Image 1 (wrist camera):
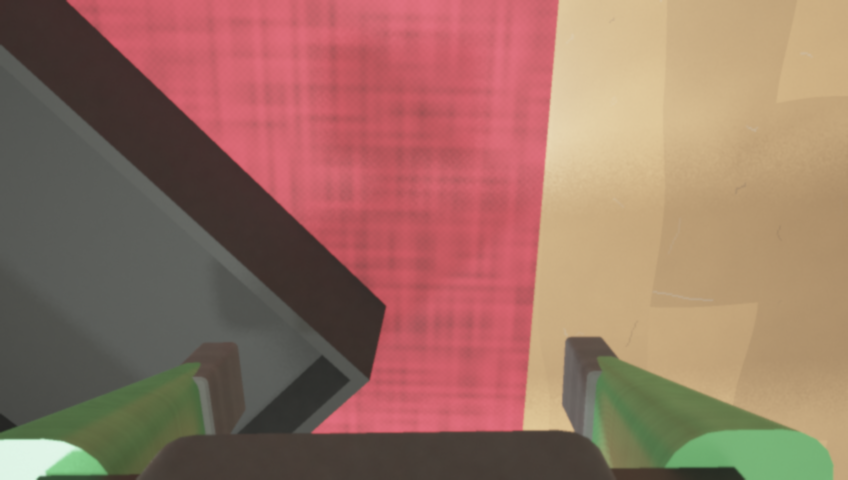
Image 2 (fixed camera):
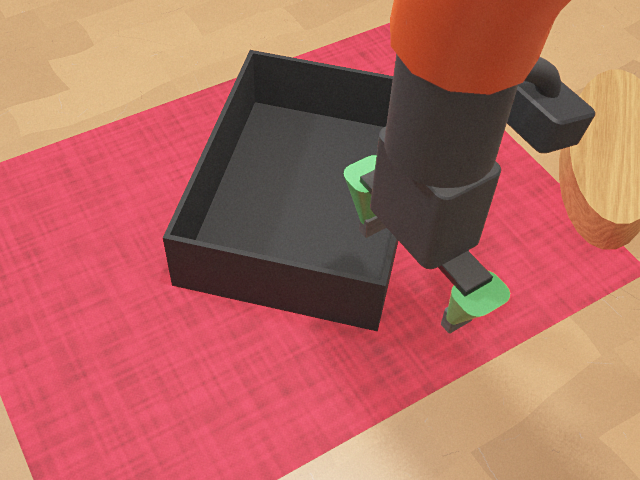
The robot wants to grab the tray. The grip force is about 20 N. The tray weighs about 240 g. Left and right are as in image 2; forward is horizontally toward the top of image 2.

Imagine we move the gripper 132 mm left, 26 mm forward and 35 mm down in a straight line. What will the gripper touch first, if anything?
The tray
